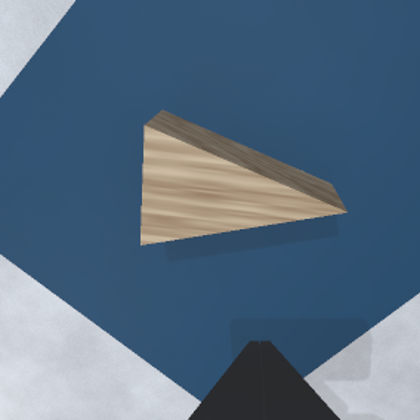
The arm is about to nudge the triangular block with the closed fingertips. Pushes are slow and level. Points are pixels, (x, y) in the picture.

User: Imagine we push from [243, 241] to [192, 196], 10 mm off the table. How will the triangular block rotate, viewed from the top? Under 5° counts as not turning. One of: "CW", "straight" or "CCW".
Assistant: CW
